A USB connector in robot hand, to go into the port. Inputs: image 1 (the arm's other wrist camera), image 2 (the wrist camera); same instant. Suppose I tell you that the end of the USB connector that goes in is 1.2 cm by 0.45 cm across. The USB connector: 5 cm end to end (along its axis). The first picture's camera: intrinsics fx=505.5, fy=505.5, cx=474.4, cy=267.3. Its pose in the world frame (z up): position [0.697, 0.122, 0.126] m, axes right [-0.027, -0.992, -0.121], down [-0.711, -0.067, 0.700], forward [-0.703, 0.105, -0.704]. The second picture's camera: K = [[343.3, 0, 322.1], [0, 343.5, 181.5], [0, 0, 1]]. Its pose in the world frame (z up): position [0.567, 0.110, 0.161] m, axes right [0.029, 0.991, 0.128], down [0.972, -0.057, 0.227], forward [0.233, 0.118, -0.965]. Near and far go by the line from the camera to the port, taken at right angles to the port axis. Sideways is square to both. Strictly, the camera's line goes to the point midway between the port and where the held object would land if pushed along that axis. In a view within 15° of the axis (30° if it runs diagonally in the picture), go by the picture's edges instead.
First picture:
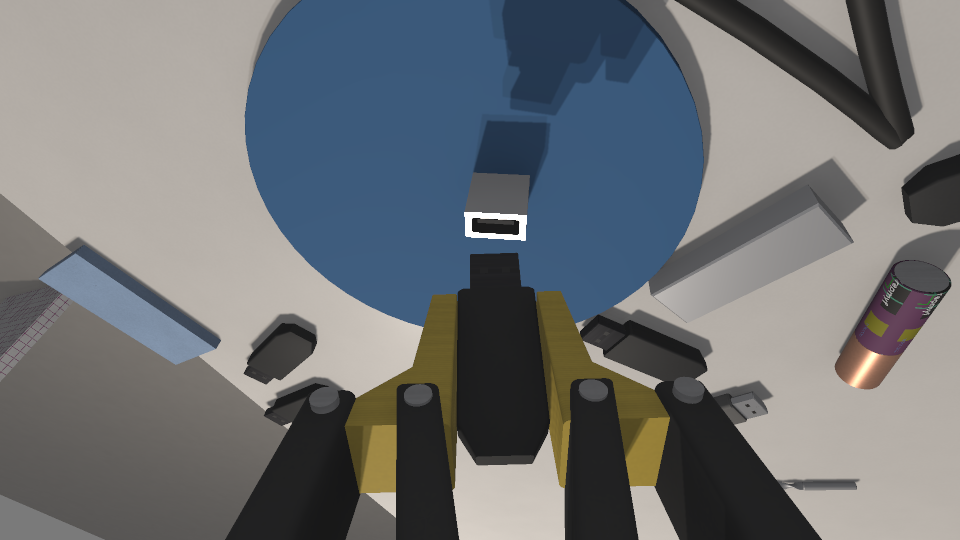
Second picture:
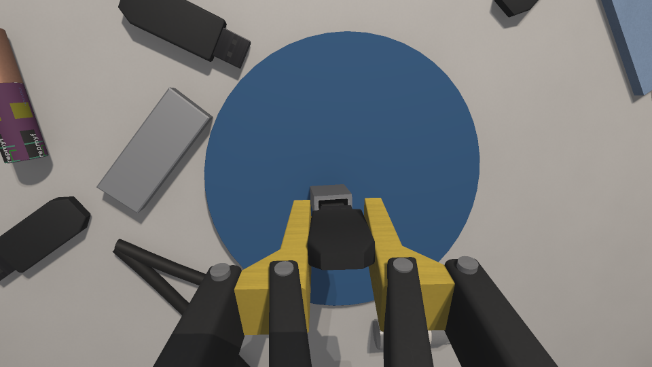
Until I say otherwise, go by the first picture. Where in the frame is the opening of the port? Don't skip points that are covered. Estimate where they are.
(495, 226)
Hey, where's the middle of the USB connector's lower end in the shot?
(493, 258)
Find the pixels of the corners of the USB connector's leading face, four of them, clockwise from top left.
(469, 253), (518, 251), (517, 264), (470, 265)
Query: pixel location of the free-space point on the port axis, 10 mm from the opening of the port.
(491, 251)
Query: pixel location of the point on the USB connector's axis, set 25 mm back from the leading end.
(498, 343)
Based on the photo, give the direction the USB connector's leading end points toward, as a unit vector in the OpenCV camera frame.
[-0.01, -0.75, 0.66]
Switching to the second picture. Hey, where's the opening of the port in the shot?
(333, 205)
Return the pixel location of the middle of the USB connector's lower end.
(336, 210)
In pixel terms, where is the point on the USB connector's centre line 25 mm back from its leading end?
(338, 230)
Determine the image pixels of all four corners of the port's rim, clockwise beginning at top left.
(318, 200), (347, 198), (347, 209), (318, 211)
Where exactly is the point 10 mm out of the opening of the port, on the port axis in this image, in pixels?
(337, 212)
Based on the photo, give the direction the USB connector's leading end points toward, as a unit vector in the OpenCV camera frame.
[0.01, -0.16, 0.99]
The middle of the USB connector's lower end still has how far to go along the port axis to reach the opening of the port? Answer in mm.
11.3 mm
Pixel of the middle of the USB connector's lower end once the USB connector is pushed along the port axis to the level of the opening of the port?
(331, 202)
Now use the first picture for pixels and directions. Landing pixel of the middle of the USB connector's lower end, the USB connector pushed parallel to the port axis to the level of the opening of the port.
(497, 229)
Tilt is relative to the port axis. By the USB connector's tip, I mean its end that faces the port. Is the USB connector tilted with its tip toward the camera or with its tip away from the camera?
It's tilted 3.3° with its tip toward the camera.
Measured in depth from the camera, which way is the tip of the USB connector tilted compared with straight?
Toward the camera
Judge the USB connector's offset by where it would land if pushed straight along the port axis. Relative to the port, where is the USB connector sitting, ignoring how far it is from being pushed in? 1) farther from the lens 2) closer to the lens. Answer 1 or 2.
1
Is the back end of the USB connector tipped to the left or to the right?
right
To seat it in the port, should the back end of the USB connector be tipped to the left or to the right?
left
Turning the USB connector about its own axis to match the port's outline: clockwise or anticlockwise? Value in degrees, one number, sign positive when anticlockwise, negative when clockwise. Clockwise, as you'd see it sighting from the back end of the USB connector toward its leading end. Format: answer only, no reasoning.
0.0
